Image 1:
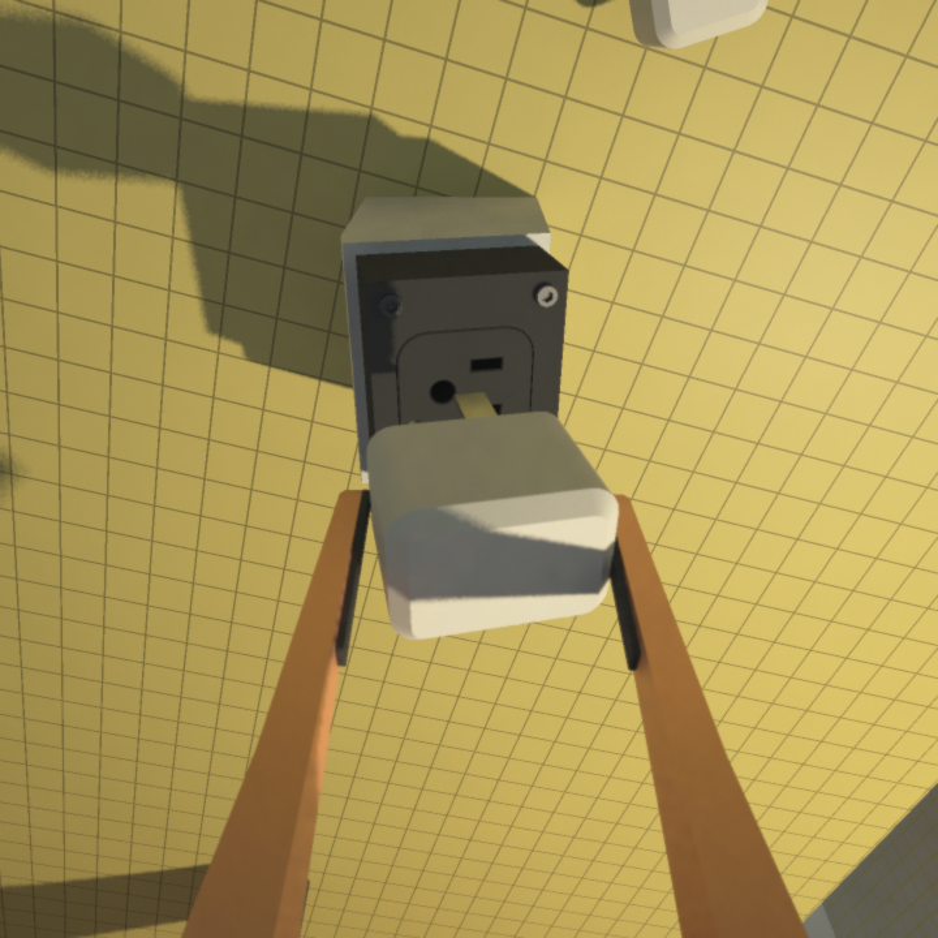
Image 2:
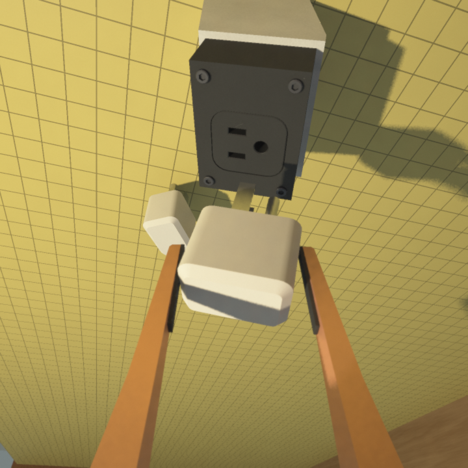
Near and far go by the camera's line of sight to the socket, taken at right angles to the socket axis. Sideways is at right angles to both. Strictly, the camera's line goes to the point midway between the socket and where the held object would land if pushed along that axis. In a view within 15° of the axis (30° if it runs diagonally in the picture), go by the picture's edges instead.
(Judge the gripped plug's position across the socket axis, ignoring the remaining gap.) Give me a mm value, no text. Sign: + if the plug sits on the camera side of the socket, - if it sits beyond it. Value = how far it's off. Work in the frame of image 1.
9.0
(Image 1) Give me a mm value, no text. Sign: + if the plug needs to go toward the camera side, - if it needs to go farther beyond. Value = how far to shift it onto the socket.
-9.0
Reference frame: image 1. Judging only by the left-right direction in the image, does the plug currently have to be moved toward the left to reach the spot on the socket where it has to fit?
No
